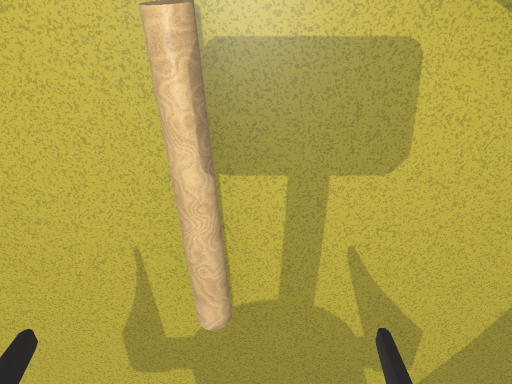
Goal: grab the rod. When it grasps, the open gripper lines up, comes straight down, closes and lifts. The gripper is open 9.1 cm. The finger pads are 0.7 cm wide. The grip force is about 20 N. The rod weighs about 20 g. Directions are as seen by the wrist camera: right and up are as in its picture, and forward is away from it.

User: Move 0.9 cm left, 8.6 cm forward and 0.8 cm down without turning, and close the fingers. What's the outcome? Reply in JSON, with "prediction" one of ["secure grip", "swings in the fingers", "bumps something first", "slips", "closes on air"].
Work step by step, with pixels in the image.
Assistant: Open fingertips: [118, 287] and [303, 286]
Their height above the table: 0.7 cm
Way in: clear.
The fingers overlap it by 1.0 cm from their tips.
Width at the pads: 1.7 cm
Once gripped, the pads press on it head-on.
Weight: about 20 g
Center of mass: [196, 196], 5.4 cm horizontally from the middle of where it's gripped
The pads can hold that.
Answer: {"prediction": "secure grip"}
